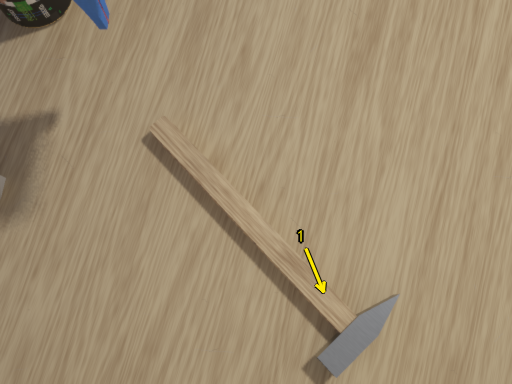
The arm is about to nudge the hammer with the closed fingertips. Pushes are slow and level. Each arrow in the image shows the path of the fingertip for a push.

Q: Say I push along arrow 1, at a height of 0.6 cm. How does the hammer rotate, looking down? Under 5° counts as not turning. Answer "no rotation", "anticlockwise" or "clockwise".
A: anticlockwise
